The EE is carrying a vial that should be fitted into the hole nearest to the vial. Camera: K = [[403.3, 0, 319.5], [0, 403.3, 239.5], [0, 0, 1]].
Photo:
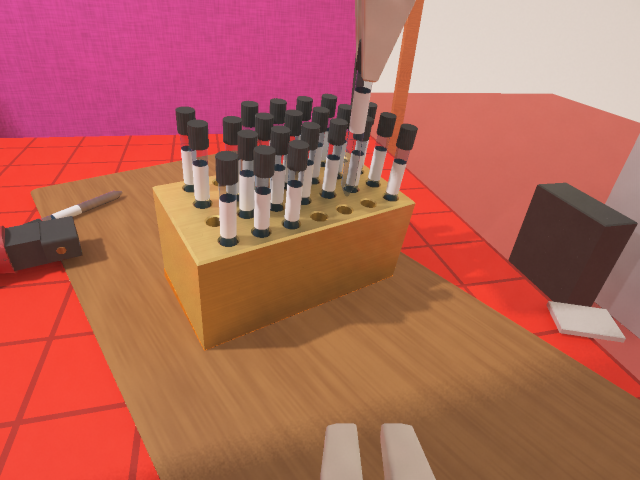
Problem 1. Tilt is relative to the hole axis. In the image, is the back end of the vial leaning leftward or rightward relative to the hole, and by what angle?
Leftward, 1.5°

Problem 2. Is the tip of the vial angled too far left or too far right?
Too far right

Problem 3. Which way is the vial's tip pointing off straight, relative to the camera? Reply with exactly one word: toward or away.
away

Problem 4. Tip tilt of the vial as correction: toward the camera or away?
As correction, the tip should be tilted 5.7° toward the camera.

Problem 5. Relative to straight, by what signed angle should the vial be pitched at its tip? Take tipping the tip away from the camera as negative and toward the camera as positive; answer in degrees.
+5.7°
